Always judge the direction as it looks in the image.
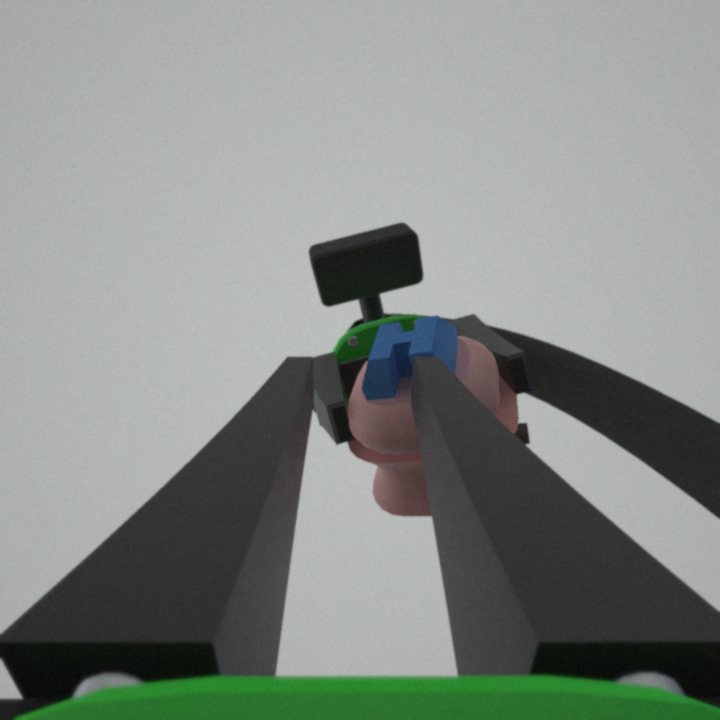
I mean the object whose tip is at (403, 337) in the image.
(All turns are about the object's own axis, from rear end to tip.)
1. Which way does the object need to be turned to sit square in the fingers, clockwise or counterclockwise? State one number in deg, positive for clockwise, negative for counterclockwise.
-24
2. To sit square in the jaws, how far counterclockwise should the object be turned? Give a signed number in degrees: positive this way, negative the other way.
24
